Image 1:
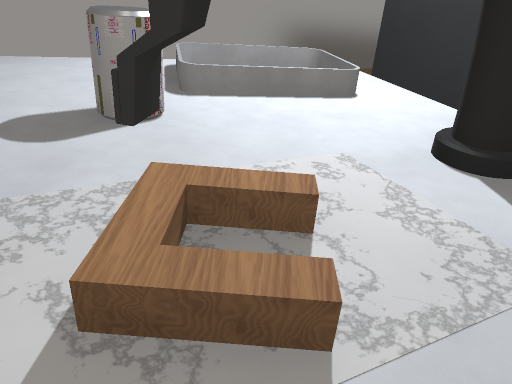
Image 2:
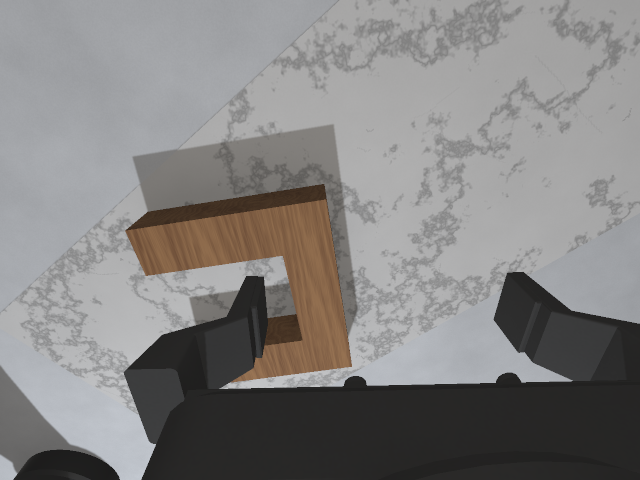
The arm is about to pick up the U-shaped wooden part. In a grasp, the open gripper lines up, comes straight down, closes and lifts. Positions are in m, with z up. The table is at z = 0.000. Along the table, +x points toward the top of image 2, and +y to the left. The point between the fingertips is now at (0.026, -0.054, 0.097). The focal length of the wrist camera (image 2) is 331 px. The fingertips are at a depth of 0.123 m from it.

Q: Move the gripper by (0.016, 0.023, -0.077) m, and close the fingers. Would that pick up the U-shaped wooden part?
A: No

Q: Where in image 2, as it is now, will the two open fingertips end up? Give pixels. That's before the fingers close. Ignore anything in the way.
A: (238, 193) and (394, 191)

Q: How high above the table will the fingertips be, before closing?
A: 0.020 m

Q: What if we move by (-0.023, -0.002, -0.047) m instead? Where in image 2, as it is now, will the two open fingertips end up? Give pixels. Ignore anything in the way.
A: (283, 281) and (447, 278)

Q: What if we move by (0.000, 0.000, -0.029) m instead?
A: (274, 260) and (466, 258)

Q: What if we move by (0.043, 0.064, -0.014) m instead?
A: (76, 177) and (327, 175)

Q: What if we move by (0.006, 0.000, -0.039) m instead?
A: (275, 239) and (459, 236)
